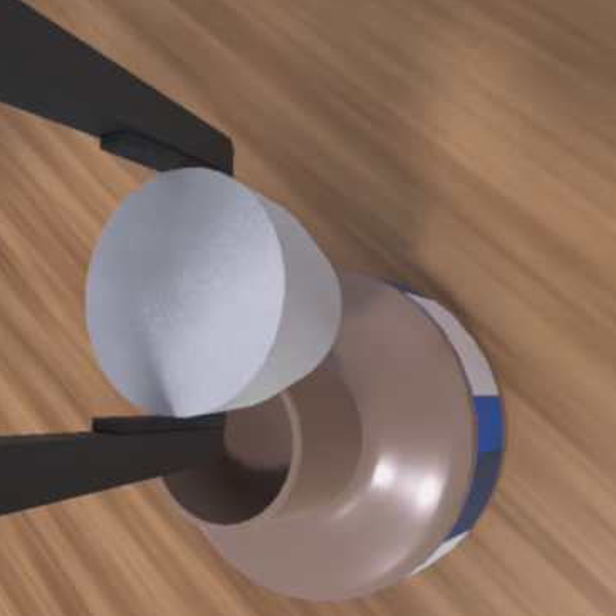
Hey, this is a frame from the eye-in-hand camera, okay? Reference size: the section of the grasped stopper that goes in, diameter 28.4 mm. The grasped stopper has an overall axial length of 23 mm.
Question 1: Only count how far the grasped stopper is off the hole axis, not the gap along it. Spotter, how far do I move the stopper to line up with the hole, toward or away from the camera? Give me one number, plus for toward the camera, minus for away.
-16.6 mm
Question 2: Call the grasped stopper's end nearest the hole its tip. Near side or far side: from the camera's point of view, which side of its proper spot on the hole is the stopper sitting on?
Near side
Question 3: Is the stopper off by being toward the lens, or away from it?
Toward the lens, 16.6 mm.
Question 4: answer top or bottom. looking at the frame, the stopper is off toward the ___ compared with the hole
top
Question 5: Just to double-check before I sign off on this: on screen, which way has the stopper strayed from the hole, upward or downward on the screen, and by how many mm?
Upward, 20.7 mm
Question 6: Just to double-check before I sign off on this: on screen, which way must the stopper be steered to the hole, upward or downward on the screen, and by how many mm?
Downward, 20.7 mm
